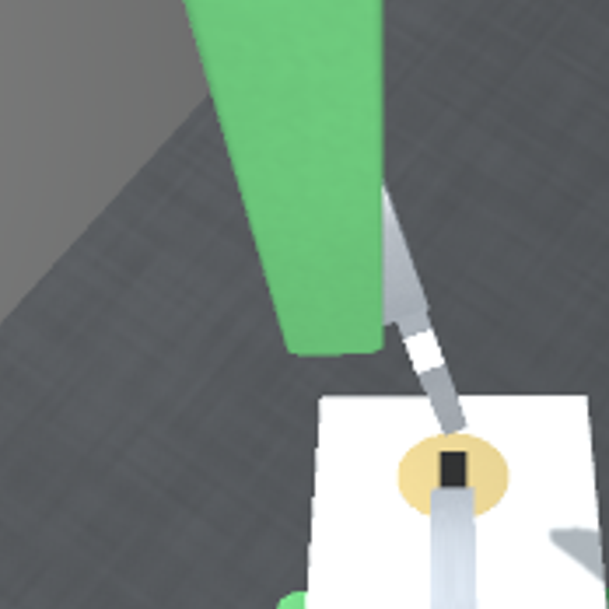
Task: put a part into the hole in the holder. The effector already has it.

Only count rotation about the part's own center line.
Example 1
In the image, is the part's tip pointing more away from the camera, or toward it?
away
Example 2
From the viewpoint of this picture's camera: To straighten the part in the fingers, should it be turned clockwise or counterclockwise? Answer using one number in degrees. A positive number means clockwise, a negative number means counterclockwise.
11
